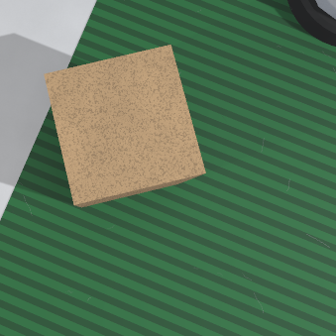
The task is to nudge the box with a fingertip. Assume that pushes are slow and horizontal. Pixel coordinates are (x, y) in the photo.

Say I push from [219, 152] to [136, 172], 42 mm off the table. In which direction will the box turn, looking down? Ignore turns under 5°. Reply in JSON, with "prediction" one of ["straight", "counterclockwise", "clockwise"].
{"prediction": "clockwise"}
